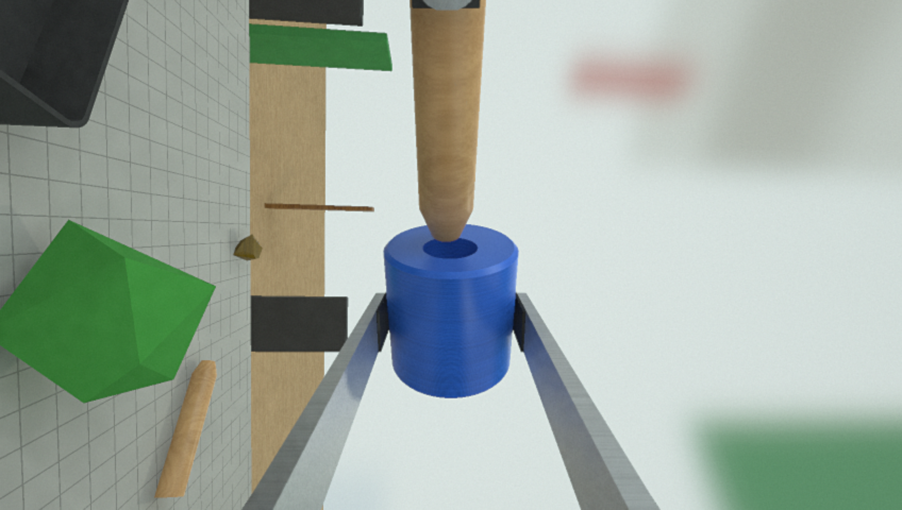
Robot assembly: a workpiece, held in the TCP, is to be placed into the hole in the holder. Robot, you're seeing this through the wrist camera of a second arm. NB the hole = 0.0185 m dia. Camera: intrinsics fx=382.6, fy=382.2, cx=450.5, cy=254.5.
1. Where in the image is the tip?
(446, 232)

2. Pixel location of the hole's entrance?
(450, 247)

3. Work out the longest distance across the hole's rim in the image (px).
55 px

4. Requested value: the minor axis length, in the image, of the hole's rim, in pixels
21 px

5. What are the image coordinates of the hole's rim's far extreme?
(450, 237)

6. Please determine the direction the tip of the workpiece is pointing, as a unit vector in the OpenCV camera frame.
[-0.01, 0.77, 0.63]

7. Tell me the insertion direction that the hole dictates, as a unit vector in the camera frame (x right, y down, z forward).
[0.00, 0.91, 0.41]

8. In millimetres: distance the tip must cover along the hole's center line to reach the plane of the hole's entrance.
2.9 mm

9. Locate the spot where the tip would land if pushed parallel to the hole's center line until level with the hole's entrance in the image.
(446, 240)

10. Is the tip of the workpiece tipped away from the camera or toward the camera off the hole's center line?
away

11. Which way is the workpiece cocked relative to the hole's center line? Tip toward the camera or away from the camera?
away

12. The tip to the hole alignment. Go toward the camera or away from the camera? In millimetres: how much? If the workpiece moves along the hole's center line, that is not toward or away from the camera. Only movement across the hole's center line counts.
toward, 6.0 mm

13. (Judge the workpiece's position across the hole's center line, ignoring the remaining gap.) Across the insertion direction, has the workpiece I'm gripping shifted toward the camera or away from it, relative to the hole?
It has shifted away from the camera.

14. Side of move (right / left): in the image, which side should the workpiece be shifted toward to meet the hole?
Right
